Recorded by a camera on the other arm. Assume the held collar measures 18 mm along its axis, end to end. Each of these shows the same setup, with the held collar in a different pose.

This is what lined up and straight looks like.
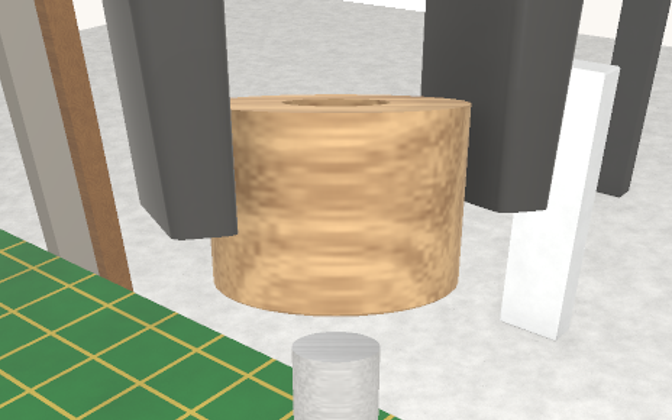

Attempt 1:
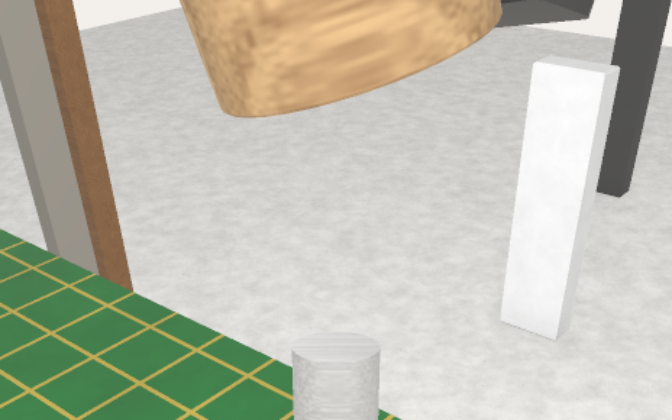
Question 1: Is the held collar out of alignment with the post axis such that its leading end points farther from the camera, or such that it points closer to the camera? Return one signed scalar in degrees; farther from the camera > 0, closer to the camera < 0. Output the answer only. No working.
10

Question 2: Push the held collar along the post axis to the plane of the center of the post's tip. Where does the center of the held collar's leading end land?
(353, 361)
